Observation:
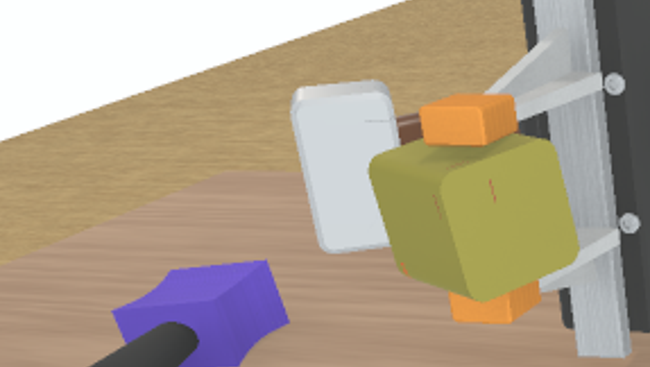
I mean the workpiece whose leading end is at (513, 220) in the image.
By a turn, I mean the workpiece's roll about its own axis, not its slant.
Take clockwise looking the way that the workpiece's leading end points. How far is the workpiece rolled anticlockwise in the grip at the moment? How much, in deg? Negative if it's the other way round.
-8
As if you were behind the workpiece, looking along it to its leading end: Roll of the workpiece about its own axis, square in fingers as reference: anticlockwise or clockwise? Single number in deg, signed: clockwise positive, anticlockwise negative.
8
